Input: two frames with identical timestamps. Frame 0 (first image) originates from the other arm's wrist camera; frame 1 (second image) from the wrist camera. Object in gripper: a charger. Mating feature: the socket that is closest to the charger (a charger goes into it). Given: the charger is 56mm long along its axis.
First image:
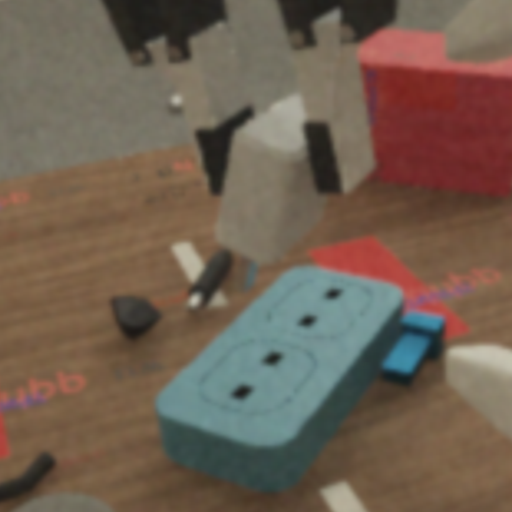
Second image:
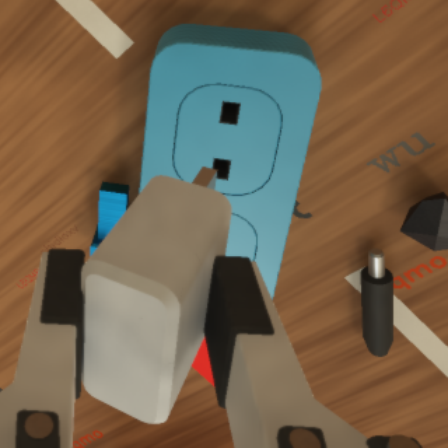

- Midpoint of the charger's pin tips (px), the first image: [260, 271]
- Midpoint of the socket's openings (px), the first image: [258, 375]
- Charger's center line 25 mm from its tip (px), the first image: [274, 207]
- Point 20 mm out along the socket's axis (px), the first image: [253, 327]
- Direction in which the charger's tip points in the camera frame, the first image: [-0.24, 0.84, 0.49]
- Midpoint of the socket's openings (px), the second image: [225, 141]
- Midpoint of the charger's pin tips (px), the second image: [205, 210]
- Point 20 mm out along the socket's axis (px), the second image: [224, 172]
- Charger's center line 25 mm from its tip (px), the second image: [173, 263]
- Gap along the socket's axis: 44 mm
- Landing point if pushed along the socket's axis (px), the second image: [209, 136]
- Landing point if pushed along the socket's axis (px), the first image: [269, 380]
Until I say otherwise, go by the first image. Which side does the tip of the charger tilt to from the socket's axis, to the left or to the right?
Left
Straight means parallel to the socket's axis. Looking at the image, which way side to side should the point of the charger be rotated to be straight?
Right
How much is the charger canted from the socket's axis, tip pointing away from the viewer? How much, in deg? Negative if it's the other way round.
8
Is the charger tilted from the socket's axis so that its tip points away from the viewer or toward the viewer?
Away
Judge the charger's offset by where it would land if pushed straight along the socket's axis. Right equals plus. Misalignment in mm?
4 mm
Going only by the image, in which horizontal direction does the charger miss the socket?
Rightward
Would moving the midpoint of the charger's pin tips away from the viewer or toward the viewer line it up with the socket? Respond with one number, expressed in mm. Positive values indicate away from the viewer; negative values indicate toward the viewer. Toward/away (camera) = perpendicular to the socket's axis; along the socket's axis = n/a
4
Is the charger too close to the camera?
Yes.
